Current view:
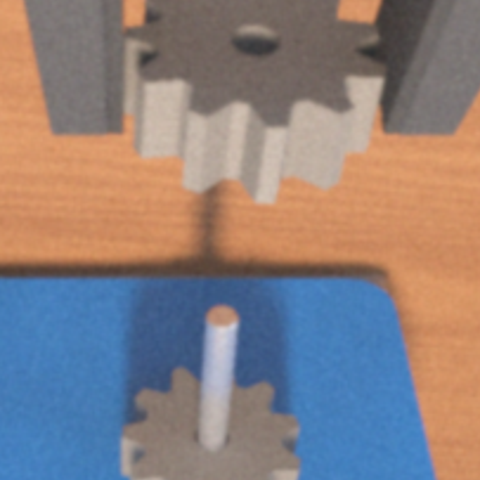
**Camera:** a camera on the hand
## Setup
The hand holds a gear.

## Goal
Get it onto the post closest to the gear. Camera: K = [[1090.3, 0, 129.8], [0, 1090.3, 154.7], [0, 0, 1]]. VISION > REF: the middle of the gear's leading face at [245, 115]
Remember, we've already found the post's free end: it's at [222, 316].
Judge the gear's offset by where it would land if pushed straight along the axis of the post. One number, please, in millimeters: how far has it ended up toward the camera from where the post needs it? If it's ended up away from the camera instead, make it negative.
+3.0 mm
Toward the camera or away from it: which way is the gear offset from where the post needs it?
Toward
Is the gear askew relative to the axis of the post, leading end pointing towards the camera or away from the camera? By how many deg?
away, 1°
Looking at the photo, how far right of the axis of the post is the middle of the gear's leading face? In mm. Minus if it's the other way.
0.8
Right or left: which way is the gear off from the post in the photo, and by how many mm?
Right, 0.8 mm
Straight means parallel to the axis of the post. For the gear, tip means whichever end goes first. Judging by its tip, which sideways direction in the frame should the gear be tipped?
Right
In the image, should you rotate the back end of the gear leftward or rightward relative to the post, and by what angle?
Leftward, 2°
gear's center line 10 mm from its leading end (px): [252, 64]
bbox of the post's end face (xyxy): [206, 304, 238, 329]
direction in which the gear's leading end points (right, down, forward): [-0.03, 0.73, 0.68]
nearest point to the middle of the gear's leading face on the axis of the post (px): [241, 102]
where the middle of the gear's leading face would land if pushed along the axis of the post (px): [225, 329]
